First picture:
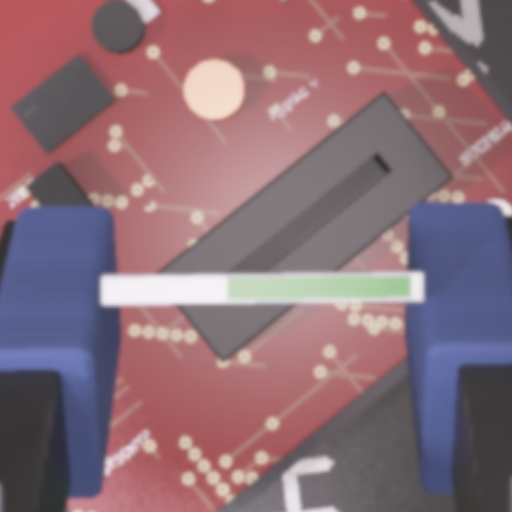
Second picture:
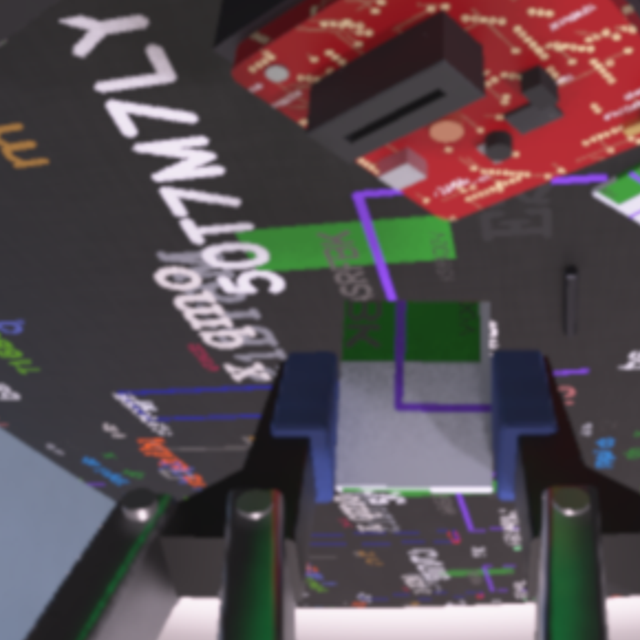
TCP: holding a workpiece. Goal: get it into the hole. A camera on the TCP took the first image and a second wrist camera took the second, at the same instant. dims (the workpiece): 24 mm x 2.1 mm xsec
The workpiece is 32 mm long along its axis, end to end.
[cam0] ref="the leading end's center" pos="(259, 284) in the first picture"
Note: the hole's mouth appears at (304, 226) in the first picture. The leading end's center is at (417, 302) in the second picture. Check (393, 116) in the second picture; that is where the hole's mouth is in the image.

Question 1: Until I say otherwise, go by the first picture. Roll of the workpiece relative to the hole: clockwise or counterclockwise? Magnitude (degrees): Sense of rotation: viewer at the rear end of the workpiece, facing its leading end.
clockwise, 38 degrees
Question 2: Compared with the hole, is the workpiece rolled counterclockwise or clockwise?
clockwise
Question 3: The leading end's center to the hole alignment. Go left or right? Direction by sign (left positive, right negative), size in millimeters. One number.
-4.6
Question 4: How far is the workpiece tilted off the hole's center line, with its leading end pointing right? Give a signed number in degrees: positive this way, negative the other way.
-1
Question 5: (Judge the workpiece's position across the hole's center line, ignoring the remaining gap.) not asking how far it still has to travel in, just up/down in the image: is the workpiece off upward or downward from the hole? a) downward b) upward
a
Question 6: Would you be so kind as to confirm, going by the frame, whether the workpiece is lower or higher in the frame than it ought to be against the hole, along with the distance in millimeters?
Lower, 5.6 mm
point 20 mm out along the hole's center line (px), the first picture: (306, 225)
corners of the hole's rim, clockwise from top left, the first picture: (214, 282), (377, 152), (392, 170), (229, 301)
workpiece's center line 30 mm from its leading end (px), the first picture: (263, 288)
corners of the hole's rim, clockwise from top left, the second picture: (342, 137), (438, 87), (447, 95), (351, 144)
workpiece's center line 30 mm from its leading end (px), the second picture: (413, 478)
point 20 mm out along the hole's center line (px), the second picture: (391, 201)
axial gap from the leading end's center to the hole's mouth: 43.9 mm
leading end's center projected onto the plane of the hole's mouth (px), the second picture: (416, 98)
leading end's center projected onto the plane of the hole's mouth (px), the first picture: (264, 273)
